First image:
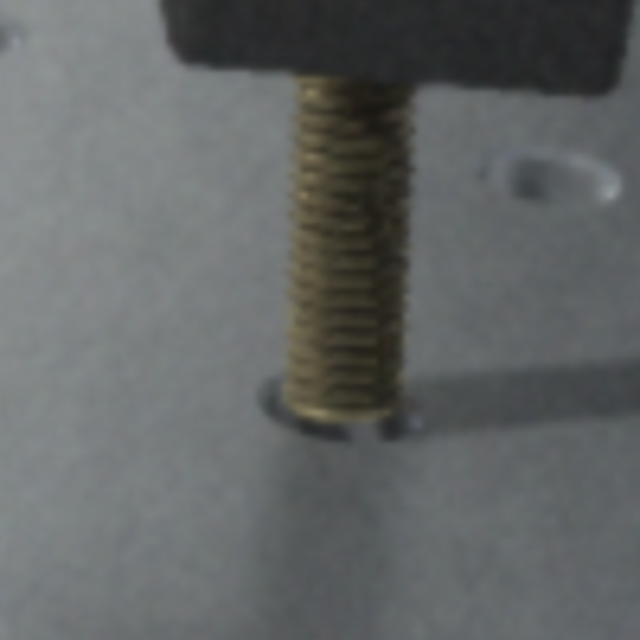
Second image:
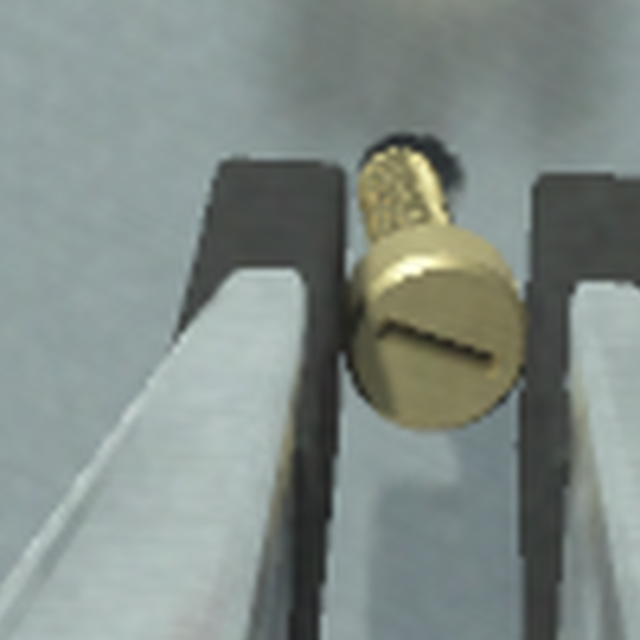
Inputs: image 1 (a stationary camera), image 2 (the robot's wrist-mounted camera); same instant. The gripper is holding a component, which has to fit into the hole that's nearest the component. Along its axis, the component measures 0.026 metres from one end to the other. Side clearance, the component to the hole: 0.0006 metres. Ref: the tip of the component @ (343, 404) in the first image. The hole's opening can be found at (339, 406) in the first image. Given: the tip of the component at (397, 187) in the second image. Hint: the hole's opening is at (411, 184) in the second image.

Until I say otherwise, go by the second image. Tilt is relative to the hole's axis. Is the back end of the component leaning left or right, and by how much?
Right, 7°
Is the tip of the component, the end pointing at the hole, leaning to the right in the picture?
No
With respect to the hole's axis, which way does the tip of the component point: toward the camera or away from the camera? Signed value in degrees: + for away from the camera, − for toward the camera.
6
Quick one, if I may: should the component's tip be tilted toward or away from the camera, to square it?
Toward
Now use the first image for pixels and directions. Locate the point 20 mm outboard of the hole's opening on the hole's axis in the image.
(403, 19)
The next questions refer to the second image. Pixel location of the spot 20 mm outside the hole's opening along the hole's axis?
(402, 328)
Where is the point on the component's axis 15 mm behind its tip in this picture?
(419, 272)
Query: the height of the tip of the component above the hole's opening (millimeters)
1
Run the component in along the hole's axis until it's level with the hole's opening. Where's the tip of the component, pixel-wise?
(398, 183)
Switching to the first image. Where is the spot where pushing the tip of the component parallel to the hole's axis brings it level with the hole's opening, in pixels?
(341, 414)
